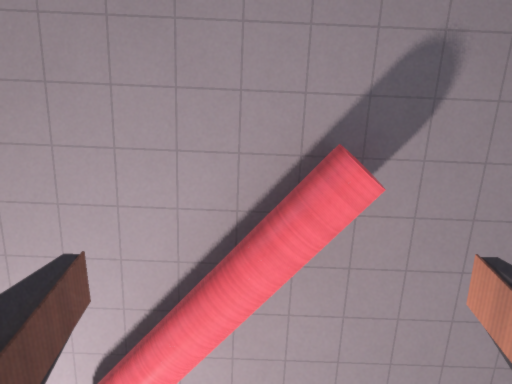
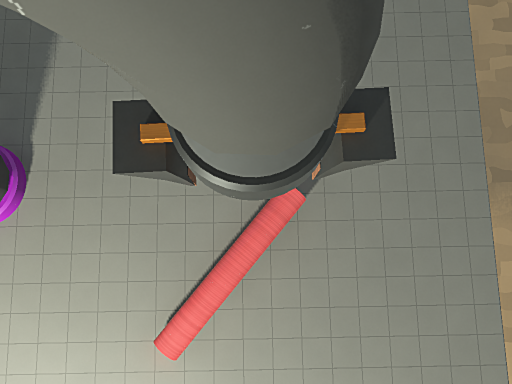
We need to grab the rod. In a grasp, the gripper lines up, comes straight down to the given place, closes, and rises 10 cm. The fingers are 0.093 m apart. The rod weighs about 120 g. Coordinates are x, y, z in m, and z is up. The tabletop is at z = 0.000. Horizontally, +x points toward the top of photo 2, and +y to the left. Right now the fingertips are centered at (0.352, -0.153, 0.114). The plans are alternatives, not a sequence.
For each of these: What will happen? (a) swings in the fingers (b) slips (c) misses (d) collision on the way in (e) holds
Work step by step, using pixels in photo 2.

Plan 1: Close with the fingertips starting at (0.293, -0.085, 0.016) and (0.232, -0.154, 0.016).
Open fingertips: (186, 251) and (256, 314)
Their height above the table: 0.016 m
Way in: clear.
The fingers overlap it by 0.013 m from their tips.
Width at the pads: 0.028 m
Once gripped, the pads press on it about 5° from head-on.
Weight: about 120 g
Center of mass: (231, 268), 0.018 m horizontally from the middle of where it's gripped
The pads can hold that.
Answer: e

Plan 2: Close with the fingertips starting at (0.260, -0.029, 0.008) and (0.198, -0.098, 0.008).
Open fingertips: (131, 285) and (199, 349)
Their height above the table: 0.008 m
Way in: clear.
The fingers overlap it by 0.021 m from their tips.
Width at the pads: 0.029 m
Once gripped, the pads press on it head-on.
Weight: about 120 g
Center of mass: (231, 268), 0.080 m horizontally from the middle of where it's gripped
The pads can hold that.
Answer: e

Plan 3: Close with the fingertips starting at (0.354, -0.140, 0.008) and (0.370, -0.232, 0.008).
Open fingertips: (242, 193) and (329, 178)
Their height above the table: 0.008 m
Way in: clear.
The fingers overlap it by 0.021 m from their tips.
They meet a corner or a slope.
That's too steep for friction to hold.
Answer: b

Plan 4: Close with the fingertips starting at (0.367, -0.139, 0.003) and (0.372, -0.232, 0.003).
Open fingertips: (241, 182) and (329, 177)
Their height above the table: 0.003 m
Way in: clear.
The fingers overlap it by 0.018 m from their tips.
They meet a corner or a slope.
That's too steep for friction to hold.
Answer: b

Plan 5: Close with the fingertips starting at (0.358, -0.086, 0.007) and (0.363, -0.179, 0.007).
Open fingertips: (190, 189) and (279, 185)
Their height above the table: 0.007 m
Way in: a finger hits the rod at (284, 187).
Answer: d
